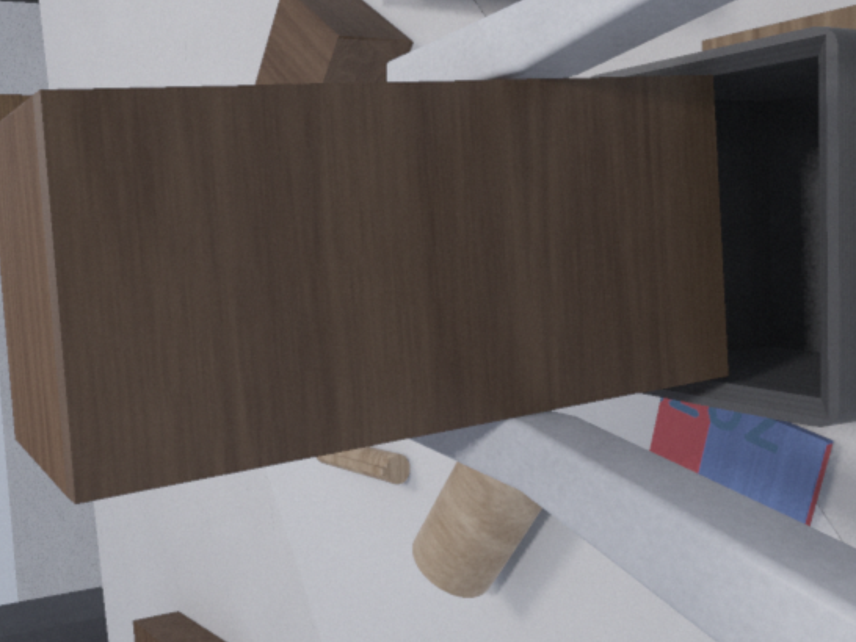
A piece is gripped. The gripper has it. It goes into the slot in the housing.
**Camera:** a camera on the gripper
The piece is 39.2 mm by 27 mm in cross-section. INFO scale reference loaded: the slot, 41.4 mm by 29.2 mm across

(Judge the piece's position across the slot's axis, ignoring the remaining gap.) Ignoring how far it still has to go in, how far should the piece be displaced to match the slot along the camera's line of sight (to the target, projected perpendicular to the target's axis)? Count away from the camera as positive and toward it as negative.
-8.3 mm

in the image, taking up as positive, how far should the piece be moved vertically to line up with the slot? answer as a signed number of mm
-0.6 mm

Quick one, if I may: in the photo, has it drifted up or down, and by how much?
Up, 0.6 mm

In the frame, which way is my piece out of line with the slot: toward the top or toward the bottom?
top

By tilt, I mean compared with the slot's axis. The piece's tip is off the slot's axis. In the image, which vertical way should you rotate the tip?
Down

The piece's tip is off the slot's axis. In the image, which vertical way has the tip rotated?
Up

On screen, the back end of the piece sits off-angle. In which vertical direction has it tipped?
Down
